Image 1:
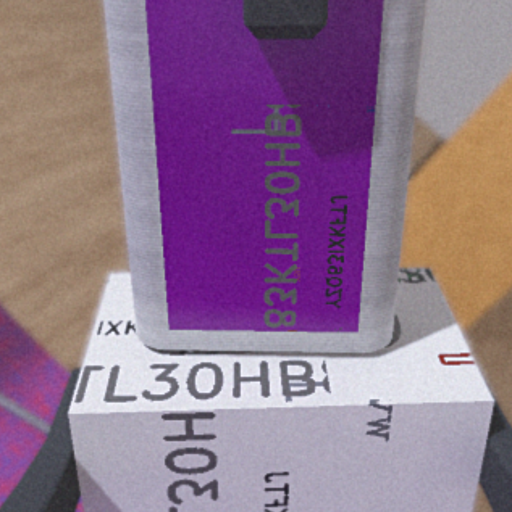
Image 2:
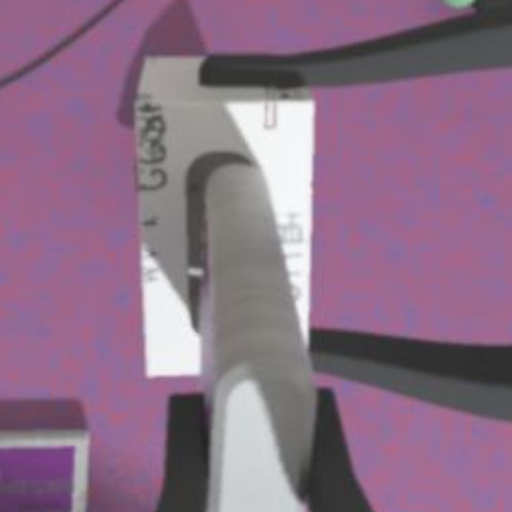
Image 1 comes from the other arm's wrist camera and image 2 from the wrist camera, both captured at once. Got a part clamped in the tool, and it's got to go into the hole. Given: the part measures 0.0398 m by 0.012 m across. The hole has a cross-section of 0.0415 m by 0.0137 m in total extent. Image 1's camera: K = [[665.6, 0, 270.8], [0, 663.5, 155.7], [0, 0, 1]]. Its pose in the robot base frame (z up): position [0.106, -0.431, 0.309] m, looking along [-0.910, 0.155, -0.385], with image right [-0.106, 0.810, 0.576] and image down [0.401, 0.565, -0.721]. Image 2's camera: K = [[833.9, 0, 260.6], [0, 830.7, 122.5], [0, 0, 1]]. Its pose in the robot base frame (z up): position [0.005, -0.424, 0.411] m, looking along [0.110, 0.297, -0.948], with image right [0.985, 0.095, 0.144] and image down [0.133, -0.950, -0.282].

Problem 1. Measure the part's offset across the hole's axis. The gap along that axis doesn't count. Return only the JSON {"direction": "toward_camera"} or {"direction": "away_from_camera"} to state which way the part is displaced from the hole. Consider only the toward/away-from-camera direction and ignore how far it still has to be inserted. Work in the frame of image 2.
{"direction": "away_from_camera"}

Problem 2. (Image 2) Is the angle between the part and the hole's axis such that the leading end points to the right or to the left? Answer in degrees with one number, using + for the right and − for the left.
0

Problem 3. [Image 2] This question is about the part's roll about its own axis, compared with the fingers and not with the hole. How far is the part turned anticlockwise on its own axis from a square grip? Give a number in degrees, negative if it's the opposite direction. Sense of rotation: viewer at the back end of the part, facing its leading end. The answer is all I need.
-4

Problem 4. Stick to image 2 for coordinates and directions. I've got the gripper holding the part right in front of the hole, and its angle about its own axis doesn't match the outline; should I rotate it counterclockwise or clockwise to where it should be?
Rotate it 4° counterclockwise.
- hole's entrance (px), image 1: [271, 324]
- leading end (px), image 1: [264, 331]
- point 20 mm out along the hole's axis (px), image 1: [272, 215]
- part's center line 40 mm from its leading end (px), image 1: [265, 92]
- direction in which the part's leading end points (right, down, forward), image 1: [-0.01, 0.91, 0.42]
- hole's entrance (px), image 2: [222, 250]
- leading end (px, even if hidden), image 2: [232, 256]
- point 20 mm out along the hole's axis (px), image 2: [225, 302]
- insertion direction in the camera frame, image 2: [-0.07, -0.31, 0.95]
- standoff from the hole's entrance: 0 mm
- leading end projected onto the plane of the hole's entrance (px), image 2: [232, 255]
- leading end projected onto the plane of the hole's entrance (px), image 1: [264, 332]
